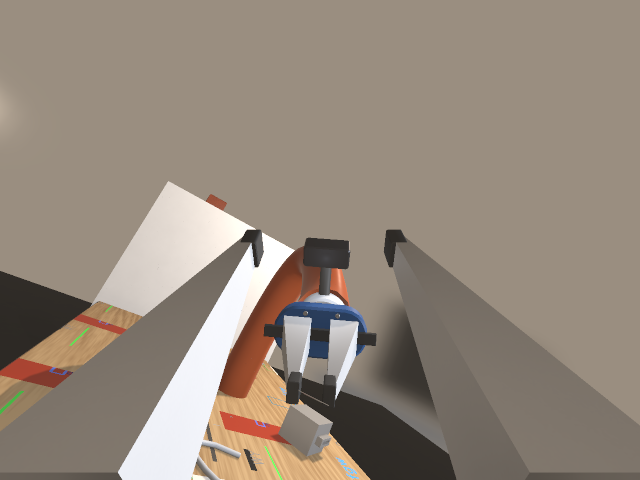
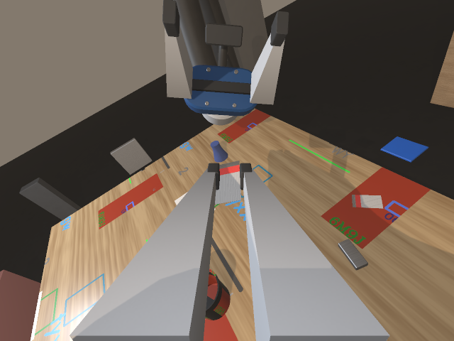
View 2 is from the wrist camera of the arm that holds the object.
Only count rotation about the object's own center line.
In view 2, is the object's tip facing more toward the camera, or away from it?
away
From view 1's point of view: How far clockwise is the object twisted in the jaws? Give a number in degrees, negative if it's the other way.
19
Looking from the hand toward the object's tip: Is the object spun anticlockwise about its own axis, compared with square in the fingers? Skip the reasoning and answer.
yes
